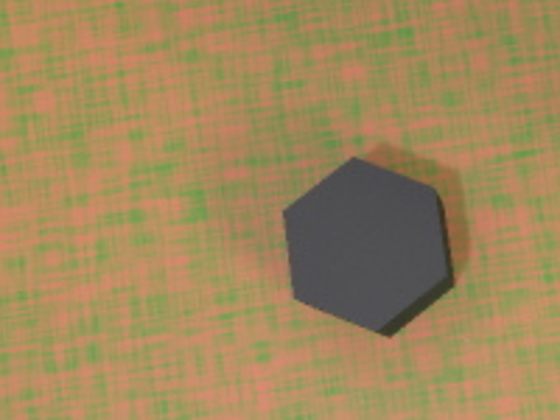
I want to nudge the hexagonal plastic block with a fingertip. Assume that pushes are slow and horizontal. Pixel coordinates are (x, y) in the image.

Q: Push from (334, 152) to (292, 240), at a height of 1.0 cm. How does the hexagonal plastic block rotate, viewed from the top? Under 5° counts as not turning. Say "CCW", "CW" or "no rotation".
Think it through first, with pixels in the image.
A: In the image, it goes mostly down.
The center of mass is at (372, 249). Projected to the push's height, it's at (375, 252).
The push's line passes left of the center of mass.
Pushing down, left of the center of mass, turns it counterclockwise.
Answer: CCW
